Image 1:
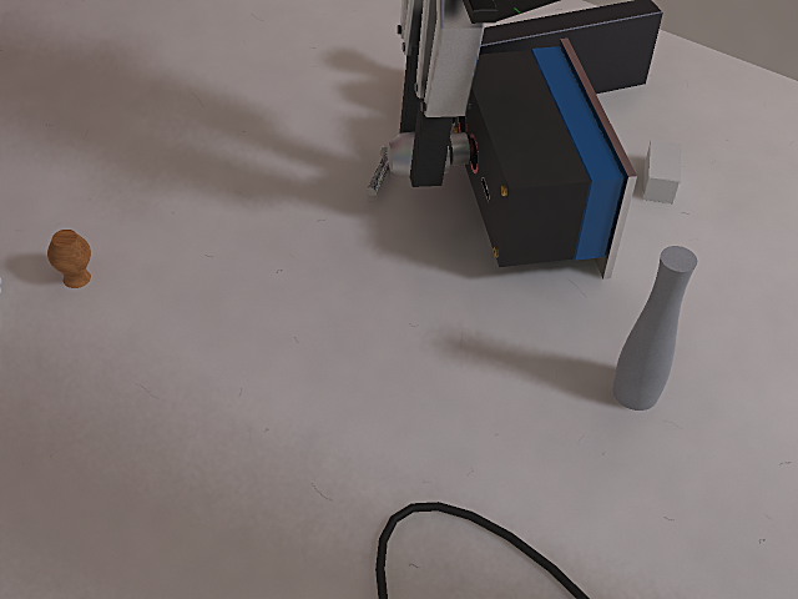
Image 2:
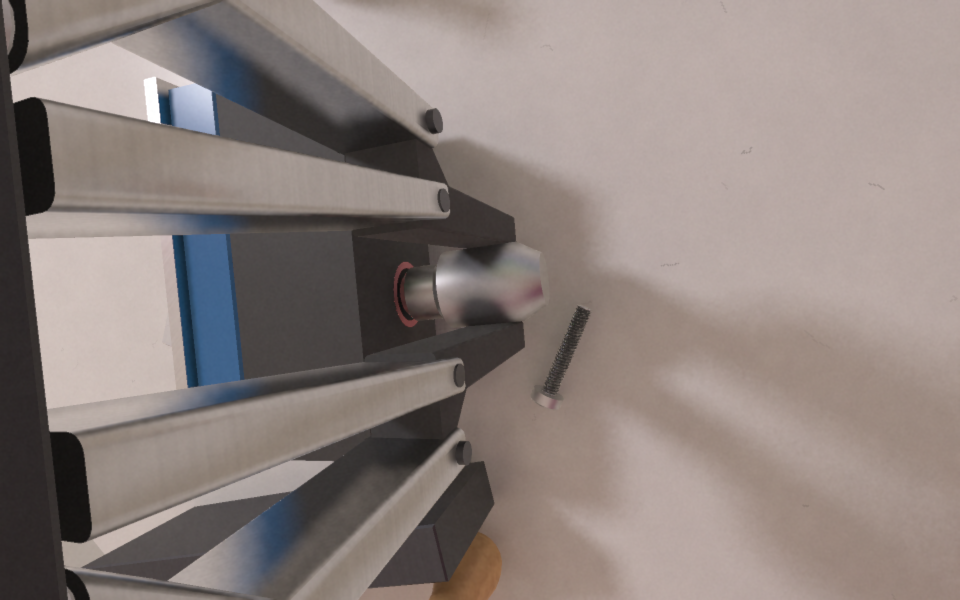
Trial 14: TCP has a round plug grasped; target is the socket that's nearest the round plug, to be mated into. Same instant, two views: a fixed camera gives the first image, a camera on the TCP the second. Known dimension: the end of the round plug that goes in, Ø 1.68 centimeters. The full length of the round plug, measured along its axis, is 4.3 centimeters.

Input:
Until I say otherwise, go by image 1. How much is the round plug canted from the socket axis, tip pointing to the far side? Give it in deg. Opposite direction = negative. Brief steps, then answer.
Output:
If it were straight, the round plug would be seen about 78° from end-on
It's seen about 77° from end-on
Its tail end leans 78 - 77 = 1° to the near side, so its tip points to the far side
So: +1

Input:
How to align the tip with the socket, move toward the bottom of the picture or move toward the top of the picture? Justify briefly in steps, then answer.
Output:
Tip at [470, 147], socket at [473, 153]
Gap along the axis ≈ 2.0 mm
Pushed straight in, it lands at [474, 147]
Its miss has a component of 6.8 px toward the top of the picture
Scale that way ≈ 1.93 px/mm
Offset = 6.8 / 1.93 = 3.5 mm
So: down

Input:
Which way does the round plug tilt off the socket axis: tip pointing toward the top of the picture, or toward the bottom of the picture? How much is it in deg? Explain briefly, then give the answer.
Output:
Tip at [470, 147]
30 mm back along its center line: [414, 154]
If it were straight, that would be at [414, 152]
The difference has a component of 1.8 px toward the bottom of the picture
At about 1.95 px/mm, that's 1.8 / 1.95 = 0.9 mm
Its tail end leans asin(0.9 / 30) = 2° that way, so its tip points toward the top of the picture
So: 2 degrees up

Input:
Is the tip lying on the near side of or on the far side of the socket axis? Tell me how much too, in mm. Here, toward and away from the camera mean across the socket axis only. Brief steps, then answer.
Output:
Image 1: tip at [470, 147], socket at [473, 153]
Image 2: tip at [408, 294], socket at [408, 294]
Let g be the gap along the axis, d the offset away from image 1's camera, and s the offset downward in image 1
s ≈ -3.5 mm
In image 1 it looks 1.3 mm out along the axis: 0.98 g + 0.22 d = 1.3
In image 2 it looks 0.2 mm across the axis (down is positive): 0.76 d - 0.65 s = 0.2
Solving: g = 1.9 mm, d = -2.7 mm
So: 2.7 mm to the near side
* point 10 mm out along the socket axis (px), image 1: [455, 155]
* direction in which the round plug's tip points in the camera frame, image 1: [0.98, -0.15, 0.15]
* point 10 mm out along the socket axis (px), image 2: [437, 291]
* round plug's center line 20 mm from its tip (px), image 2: [469, 287]
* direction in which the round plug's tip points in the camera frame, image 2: [-0.96, 0.11, 0.27]
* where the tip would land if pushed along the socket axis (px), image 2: [402, 295]
